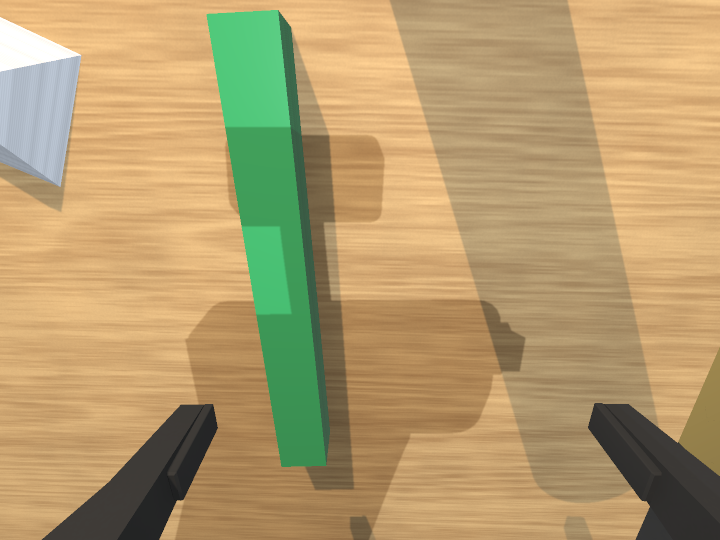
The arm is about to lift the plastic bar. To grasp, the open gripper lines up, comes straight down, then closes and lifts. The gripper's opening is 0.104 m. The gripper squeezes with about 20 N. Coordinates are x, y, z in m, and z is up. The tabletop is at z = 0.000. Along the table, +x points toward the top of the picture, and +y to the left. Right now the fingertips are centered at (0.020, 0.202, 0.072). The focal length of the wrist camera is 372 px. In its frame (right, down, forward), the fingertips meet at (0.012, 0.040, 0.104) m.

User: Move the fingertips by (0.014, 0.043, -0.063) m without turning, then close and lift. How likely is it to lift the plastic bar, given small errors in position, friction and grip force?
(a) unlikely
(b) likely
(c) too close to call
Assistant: b

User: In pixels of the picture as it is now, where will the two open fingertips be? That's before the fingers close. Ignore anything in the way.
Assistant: (164, 280) and (410, 278)
